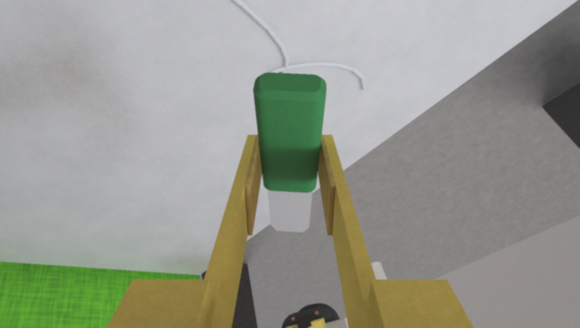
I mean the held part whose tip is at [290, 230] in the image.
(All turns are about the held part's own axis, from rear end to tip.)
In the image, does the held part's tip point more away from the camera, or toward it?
away
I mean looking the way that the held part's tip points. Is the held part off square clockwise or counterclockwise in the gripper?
clockwise
